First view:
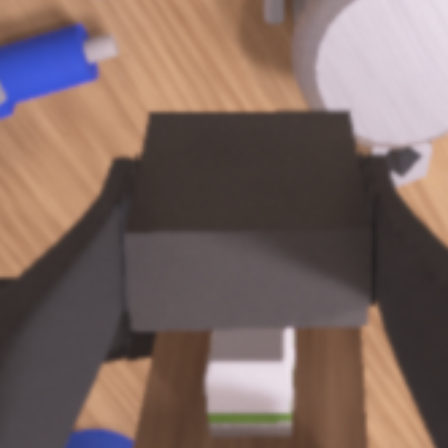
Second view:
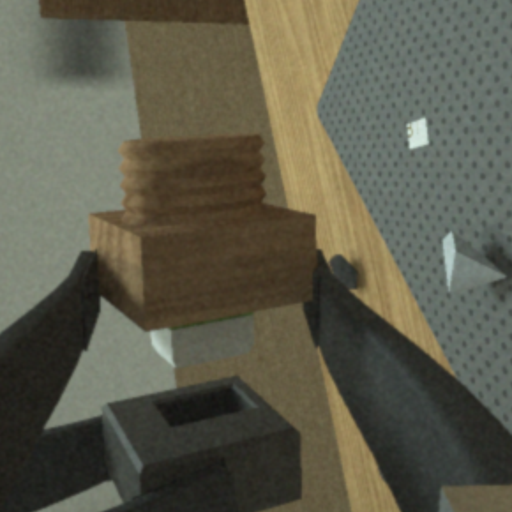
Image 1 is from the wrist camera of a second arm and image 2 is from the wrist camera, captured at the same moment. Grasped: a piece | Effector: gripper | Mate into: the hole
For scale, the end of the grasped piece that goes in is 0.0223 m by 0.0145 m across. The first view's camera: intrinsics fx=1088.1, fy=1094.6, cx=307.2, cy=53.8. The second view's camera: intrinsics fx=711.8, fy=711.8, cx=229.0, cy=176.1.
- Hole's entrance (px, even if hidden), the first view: (276, 246)
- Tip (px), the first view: (250, 326)
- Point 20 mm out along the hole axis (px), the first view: (276, 338)
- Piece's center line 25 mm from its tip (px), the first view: (256, 433)
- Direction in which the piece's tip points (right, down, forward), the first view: [-0.02, -0.91, -0.40]
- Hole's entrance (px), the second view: (204, 404)
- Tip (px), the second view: (202, 353)
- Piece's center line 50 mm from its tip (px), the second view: (193, 158)
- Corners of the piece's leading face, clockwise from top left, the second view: (158, 353), (226, 339), (248, 353), (176, 368)
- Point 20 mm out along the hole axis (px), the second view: (200, 332)
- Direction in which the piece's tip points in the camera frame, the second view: [0.04, 0.99, 0.10]
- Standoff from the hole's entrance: 16.2 mm
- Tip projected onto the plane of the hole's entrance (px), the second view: (205, 412)
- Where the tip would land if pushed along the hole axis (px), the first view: (249, 251)

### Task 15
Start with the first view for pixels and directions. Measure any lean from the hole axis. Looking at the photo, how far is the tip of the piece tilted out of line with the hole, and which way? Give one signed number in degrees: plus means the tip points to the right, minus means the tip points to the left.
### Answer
-2°

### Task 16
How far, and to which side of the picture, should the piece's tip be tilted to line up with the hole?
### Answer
2° to the right

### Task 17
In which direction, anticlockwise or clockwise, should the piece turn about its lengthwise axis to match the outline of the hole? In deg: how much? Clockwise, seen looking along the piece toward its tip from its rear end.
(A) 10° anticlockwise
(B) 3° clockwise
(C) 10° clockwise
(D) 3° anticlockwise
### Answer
B

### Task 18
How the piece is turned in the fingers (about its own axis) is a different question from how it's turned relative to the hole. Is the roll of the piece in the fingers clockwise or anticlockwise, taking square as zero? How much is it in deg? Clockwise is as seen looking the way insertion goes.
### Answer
Anticlockwise, 24°

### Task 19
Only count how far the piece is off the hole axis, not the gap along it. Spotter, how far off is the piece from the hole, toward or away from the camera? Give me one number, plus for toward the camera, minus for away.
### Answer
+1.4 mm

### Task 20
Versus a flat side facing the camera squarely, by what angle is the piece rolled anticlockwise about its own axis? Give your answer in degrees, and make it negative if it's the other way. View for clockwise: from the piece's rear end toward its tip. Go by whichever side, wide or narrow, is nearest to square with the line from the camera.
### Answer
5
